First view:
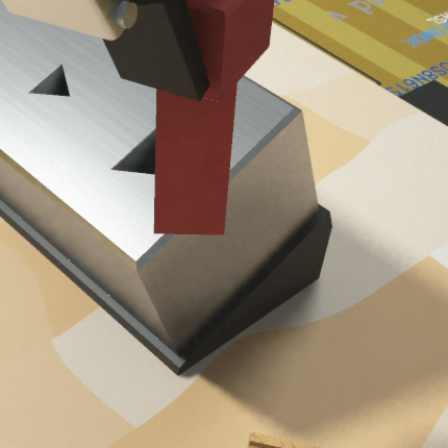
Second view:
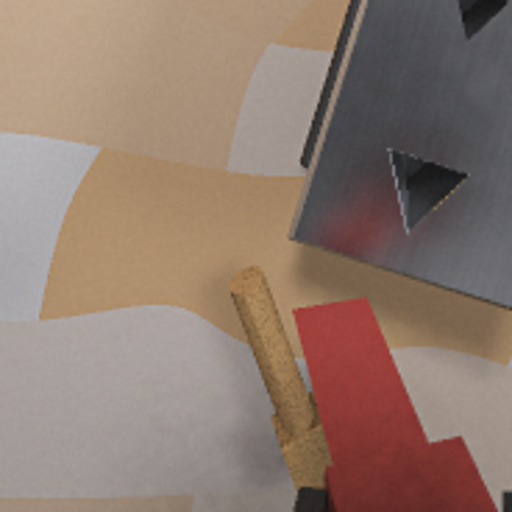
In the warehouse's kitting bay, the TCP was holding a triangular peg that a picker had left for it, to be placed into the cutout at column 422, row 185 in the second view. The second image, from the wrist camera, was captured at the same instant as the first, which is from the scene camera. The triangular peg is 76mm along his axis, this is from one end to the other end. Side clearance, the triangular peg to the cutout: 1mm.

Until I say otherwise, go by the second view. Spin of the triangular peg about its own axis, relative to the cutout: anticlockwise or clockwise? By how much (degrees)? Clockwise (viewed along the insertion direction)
anticlockwise, 16°
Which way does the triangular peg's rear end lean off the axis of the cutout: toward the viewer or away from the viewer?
away
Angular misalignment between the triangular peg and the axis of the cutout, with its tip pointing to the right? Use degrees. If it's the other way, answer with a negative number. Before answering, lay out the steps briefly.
Tip at [329, 324]
50 mm back along its center line: [387, 499]
If it were straight, that would be at [302, 482]
The difference has a component of 84.8 px to the right
At about 5.57 px/mm, that's 84.8 / 5.57 = 15.2 mm
Its rear end leans asin(15.2 / 50) = 18° that way, so its tip points to the left
So: -18
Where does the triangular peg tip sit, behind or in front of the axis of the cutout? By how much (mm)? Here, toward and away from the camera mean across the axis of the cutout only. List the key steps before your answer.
The second view: tip at [329, 324], cutout at [422, 185]
The first view: tip at [188, 219], cutout at [151, 155]
Let g be the gap along the axis, d the offset away from the second view's camera, and s the offset to the right in the second view
s ≈ -21.2 mm
In the second view it looks 29.5 mm out along the axis: 0.35 g + 0.93 d + 0.13 s = 29.5
In the first view it looks -19.7 mm out along the axis: 0.62 g - 0.6 d + 0.51 s = -19.7
Solving: g = 14.1 mm, d = 29.4 mm
So: behind, 29.4 mm
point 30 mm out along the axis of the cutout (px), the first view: [127, 93]
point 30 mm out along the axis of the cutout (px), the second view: [426, 236]
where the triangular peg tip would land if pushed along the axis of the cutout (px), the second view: [334, 293]
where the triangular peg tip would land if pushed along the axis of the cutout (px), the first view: [198, 246]
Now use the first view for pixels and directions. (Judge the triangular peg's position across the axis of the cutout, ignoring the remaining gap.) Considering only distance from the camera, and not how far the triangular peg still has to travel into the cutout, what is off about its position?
It is too close to the camera
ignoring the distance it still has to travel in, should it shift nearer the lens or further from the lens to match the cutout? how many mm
further from the lens, 36.2 mm
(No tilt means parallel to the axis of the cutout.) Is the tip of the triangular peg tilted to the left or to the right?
The tip is tilted to the left.
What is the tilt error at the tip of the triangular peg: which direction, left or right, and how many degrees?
Left, 16°
